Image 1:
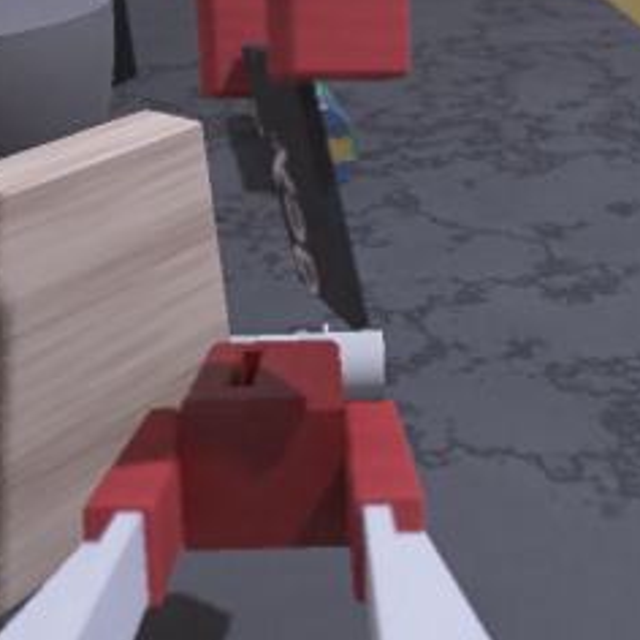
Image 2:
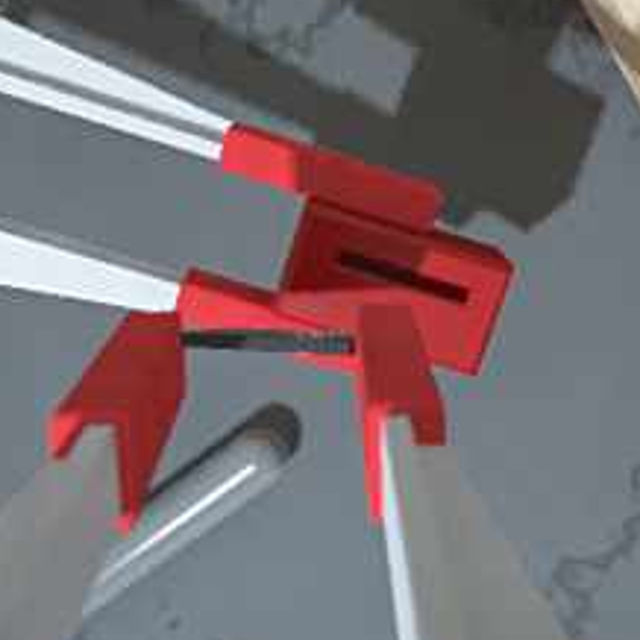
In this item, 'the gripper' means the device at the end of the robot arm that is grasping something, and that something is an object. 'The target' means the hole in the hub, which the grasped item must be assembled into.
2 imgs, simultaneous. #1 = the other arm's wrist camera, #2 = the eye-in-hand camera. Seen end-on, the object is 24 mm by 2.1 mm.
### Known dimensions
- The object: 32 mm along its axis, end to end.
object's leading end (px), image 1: [331, 301]
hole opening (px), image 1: [246, 365]
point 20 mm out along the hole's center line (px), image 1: [240, 228]
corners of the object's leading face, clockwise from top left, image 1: [299, 278], [312, 274], [370, 327], [353, 333]
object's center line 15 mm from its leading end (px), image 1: [304, 189]
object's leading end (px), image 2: [300, 336]
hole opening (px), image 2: [403, 277]
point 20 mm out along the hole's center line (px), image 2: [413, 306]
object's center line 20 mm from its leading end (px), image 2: [279, 341]
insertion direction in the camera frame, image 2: [-0.04, -0.21, 0.98]
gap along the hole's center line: 12 mm
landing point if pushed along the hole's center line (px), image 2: [302, 318]
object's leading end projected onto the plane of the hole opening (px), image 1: [334, 387]
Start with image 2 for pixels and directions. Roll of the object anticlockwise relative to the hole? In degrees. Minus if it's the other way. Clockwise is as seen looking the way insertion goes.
+15.7
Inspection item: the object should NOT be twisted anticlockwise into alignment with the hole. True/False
True
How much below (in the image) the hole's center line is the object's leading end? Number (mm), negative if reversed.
+7
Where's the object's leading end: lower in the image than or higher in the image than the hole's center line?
lower
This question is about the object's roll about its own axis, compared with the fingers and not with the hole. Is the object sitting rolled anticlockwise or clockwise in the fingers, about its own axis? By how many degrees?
4.6° clockwise
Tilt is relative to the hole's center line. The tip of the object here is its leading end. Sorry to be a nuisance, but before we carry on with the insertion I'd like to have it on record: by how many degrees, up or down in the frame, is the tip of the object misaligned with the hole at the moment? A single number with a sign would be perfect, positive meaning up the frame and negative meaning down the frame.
-14.5°
